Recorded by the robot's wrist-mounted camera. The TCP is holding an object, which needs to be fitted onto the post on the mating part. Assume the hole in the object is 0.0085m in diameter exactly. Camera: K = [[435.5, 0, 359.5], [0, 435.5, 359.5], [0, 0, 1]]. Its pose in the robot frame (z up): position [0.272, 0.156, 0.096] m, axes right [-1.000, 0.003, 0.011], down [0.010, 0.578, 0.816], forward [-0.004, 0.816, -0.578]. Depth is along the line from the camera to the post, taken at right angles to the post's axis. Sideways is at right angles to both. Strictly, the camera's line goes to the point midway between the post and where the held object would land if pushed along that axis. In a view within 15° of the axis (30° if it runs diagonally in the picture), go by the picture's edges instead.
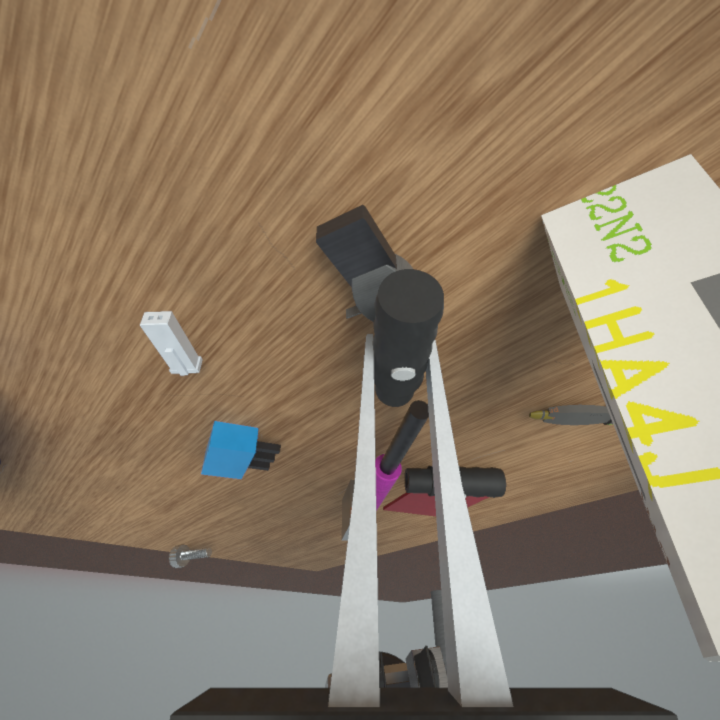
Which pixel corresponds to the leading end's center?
[394, 388]

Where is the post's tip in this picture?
[420, 409]

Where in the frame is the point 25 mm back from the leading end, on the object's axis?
[400, 355]

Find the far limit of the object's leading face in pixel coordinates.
[402, 373]

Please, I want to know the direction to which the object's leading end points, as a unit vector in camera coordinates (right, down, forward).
[0.00, 0.46, 0.89]

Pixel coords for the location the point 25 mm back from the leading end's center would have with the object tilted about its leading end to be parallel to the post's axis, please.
[413, 346]

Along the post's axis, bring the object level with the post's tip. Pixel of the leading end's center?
[390, 397]

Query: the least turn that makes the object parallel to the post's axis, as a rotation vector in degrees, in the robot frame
[8, -1, -9]

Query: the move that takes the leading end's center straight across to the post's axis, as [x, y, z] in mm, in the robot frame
[-10.6, 1.8, 4.0]

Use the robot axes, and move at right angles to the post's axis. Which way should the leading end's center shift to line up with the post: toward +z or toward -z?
+z

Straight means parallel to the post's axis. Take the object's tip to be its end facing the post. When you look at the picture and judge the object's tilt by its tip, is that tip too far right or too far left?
The tip is too far right.

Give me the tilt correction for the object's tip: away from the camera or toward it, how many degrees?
Toward the camera, 11.1°

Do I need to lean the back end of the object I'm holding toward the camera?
No.

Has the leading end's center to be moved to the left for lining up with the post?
no

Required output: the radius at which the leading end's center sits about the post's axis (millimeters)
11.5
